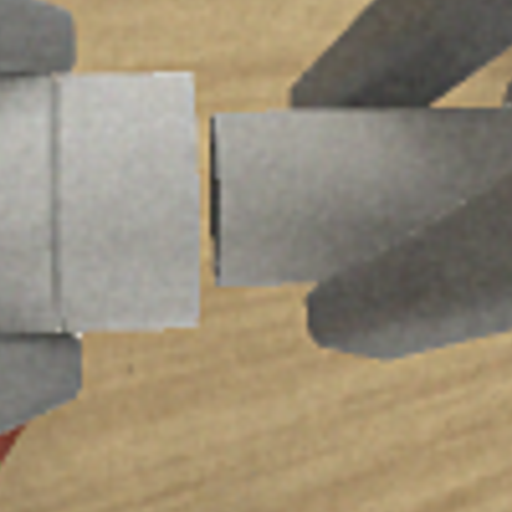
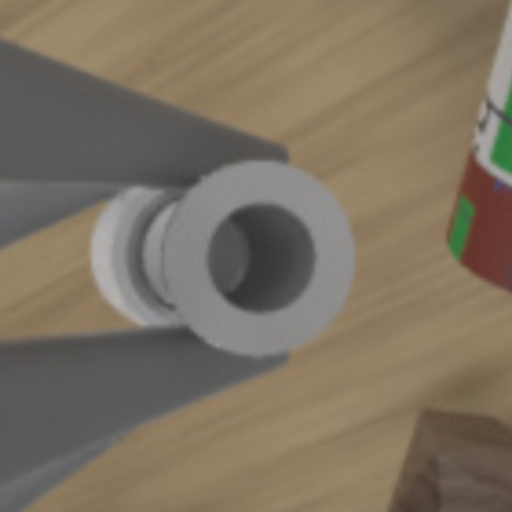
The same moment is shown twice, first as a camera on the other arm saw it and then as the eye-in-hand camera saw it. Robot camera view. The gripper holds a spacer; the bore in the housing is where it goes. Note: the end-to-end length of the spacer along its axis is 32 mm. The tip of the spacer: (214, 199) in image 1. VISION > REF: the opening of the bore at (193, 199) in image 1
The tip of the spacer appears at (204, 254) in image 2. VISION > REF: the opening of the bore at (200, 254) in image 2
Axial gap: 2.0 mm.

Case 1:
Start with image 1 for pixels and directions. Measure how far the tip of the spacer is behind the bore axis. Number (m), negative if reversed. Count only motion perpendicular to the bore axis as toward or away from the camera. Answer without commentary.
+0.0001
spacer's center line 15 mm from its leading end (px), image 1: (371, 195)
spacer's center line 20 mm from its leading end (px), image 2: (238, 256)
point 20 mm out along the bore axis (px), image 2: (233, 256)
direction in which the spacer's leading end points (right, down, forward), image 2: [-0.40, 0.03, 0.92]
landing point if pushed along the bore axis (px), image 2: (201, 254)
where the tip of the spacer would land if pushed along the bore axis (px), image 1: (193, 200)

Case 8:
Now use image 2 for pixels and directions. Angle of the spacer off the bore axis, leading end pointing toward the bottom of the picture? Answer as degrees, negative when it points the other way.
0
